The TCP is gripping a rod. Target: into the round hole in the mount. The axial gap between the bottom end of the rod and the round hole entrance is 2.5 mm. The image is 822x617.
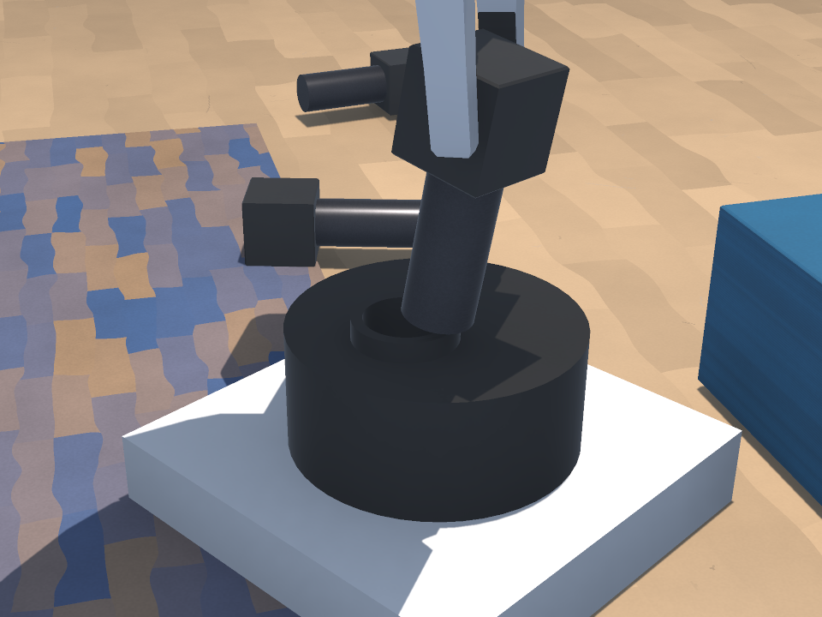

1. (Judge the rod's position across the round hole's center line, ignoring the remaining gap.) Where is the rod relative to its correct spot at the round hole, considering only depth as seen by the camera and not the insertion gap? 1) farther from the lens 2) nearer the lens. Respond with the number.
2

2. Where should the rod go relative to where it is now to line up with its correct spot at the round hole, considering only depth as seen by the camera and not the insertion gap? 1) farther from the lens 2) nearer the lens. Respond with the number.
1

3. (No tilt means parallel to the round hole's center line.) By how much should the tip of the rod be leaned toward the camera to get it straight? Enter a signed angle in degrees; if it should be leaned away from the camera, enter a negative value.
3.7°

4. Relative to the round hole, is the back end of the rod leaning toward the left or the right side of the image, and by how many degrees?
Toward the right side, 8.9 degrees
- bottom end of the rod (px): [437, 313]
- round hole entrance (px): [405, 316]
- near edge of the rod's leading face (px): [437, 333]
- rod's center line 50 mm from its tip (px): [478, 112]
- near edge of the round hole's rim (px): [404, 337]
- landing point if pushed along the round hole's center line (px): [437, 323]
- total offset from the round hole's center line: 8 mm
